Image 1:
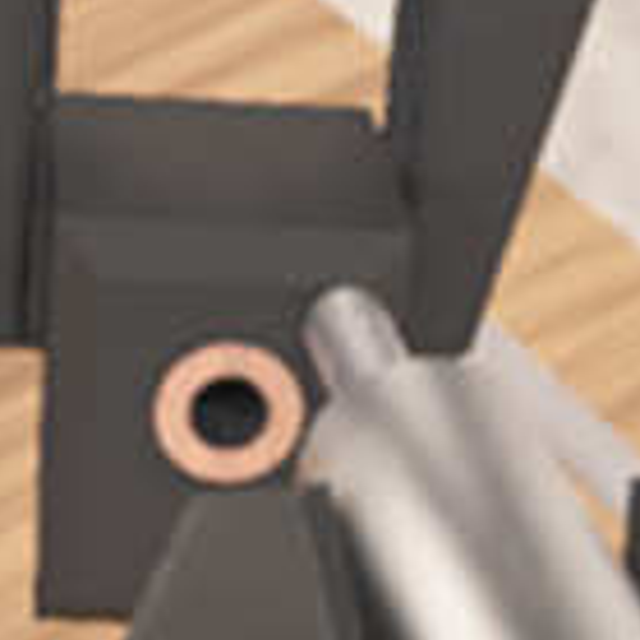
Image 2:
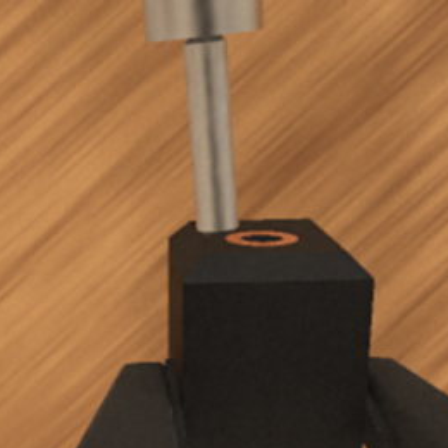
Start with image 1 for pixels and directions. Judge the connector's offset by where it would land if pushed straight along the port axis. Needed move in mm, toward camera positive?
-4.3 mm
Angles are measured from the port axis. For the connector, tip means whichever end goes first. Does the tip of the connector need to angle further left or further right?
Further right
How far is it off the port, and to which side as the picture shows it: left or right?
6.5 mm to the right
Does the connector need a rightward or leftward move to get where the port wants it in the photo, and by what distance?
Leftward, 6.5 mm
